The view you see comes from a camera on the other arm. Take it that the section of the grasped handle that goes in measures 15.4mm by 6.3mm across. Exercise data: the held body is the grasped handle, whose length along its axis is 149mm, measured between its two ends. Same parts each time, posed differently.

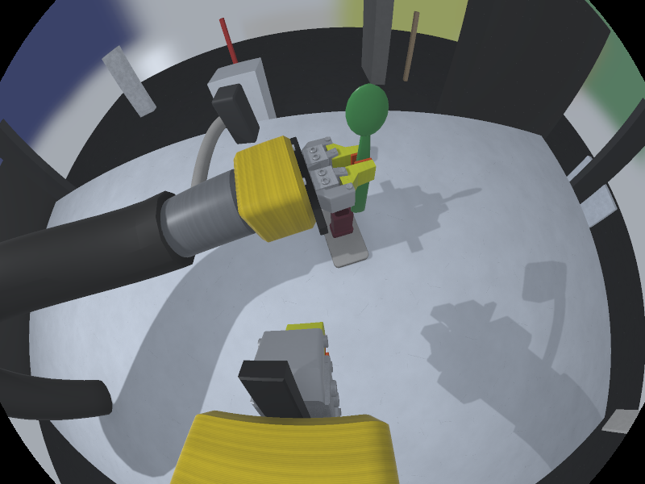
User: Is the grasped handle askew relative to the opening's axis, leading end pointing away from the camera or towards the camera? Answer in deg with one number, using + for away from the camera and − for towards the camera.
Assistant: 0

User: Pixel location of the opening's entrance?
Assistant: [342, 212]

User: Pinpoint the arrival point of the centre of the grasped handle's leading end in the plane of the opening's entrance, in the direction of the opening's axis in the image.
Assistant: [357, 211]

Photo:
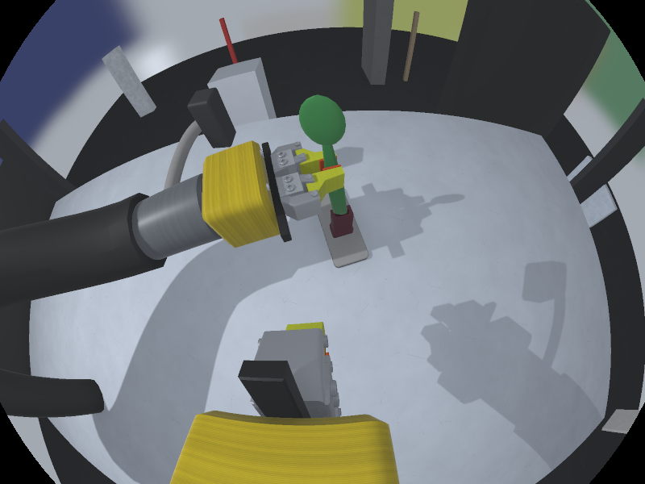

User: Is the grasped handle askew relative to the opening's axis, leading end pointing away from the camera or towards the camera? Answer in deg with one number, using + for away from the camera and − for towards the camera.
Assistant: 4

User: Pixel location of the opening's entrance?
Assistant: [342, 212]

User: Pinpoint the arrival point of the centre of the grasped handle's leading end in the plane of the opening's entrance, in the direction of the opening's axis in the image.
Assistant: [340, 213]

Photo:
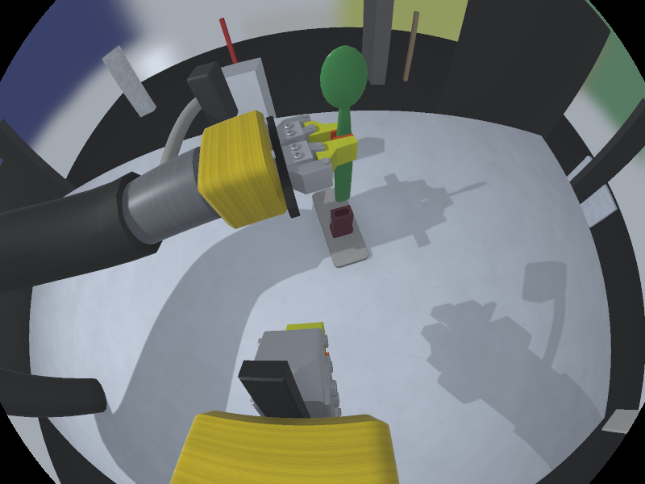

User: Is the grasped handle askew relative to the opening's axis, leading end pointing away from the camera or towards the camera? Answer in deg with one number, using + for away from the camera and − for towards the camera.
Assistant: 0

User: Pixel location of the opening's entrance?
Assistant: [342, 212]

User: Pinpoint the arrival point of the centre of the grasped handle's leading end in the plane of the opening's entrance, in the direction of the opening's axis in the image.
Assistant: [342, 212]

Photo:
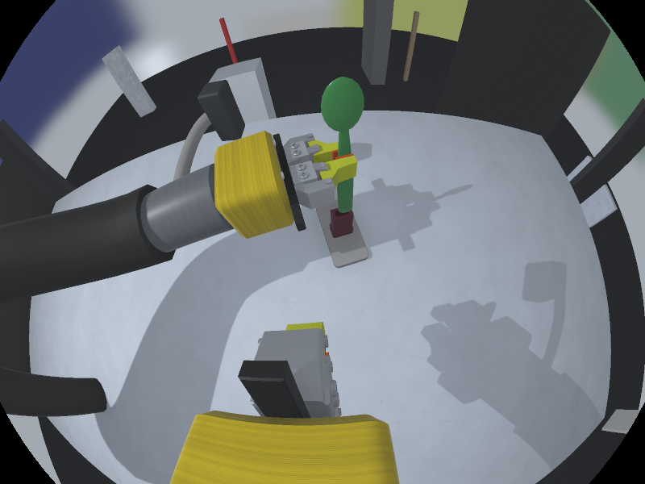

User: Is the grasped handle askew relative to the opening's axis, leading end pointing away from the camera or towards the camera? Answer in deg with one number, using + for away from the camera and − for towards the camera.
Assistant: -1

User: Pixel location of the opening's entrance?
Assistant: [342, 212]

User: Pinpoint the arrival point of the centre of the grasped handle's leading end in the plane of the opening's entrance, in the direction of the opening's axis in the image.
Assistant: [345, 212]

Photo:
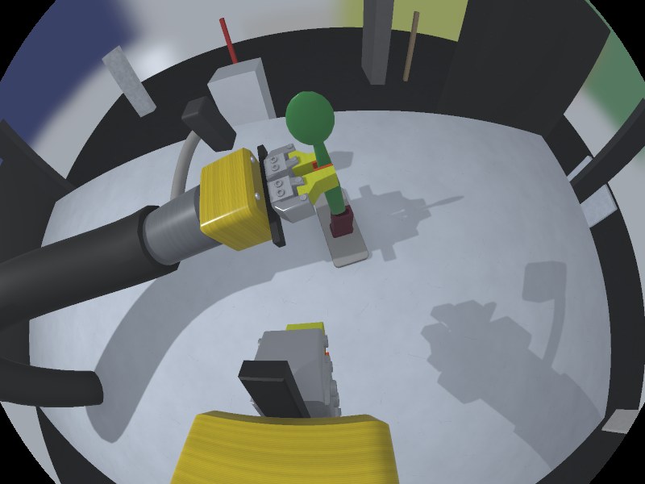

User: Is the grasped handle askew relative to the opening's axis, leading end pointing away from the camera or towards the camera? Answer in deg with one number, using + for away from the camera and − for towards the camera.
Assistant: 5

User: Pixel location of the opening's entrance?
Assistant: [342, 212]

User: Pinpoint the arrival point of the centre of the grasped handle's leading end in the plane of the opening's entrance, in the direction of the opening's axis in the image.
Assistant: [338, 215]

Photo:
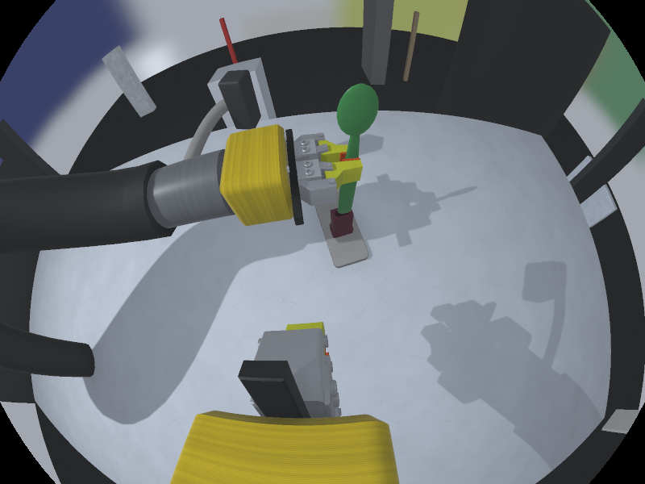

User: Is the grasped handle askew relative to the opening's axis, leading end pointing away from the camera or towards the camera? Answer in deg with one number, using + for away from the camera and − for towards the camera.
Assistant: -1

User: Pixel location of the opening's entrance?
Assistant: [342, 212]

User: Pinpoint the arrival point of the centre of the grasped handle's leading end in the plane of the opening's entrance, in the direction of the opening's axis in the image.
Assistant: [344, 212]
